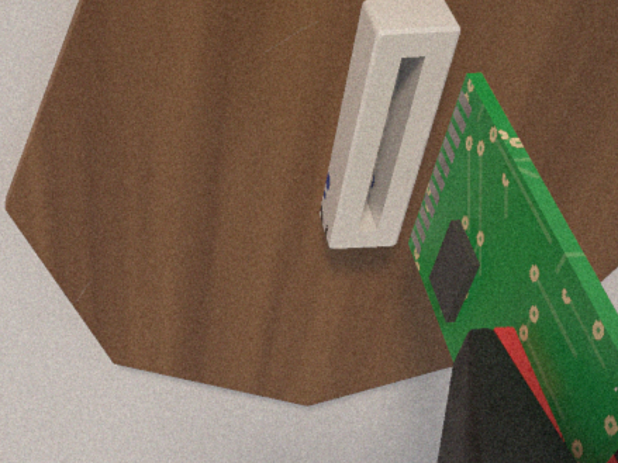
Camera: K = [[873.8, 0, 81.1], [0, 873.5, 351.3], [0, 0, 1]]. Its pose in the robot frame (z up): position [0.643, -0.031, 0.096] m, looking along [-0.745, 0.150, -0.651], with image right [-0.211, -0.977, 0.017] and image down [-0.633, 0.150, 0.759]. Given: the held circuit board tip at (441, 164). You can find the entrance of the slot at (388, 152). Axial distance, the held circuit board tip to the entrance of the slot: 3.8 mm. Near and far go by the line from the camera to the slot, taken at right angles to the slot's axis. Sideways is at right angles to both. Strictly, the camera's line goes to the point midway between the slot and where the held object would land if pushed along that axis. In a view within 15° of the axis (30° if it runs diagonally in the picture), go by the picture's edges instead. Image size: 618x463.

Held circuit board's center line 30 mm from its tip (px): (530, 360)
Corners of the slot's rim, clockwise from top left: (401, 57), (425, 56), (377, 230), (357, 231)
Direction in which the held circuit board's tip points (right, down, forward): [-0.02, -0.76, 0.65]
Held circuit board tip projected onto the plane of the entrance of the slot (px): (432, 145)
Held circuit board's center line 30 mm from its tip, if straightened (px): (530, 359)

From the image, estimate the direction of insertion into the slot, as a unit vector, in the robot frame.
[0.00, 0.00, -1.00]

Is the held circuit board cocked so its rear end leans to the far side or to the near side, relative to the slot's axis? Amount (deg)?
Far side, 0.2°

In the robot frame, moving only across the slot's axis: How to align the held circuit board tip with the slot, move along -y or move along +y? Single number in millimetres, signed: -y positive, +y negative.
-5.1

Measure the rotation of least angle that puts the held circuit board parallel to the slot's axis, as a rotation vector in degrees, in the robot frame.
[0, 0, 0]

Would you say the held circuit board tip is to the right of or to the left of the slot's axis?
Right

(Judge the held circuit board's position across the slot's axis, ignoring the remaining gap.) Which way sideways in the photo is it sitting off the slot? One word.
right

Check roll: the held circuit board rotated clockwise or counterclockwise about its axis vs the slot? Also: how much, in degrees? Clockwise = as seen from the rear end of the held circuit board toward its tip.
Clockwise, 1.2°
